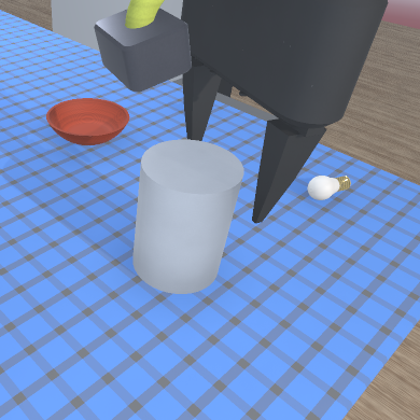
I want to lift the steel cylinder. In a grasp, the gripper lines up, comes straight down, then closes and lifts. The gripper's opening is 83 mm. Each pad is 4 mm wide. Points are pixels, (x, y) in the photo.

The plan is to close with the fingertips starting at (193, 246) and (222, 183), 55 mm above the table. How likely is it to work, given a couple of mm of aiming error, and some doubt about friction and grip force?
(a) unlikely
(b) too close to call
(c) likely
b
